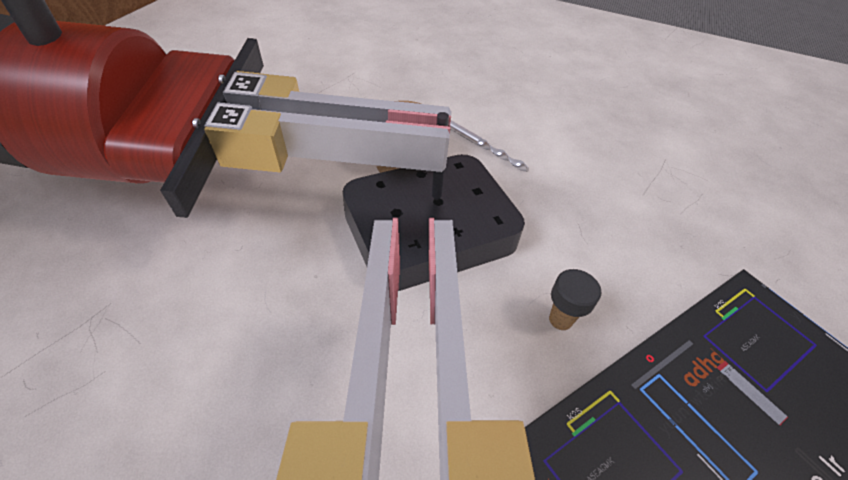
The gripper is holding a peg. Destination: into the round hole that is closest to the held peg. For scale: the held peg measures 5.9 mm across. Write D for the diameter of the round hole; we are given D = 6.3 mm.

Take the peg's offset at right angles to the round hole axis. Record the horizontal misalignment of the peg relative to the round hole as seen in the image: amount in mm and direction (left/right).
1 mm left
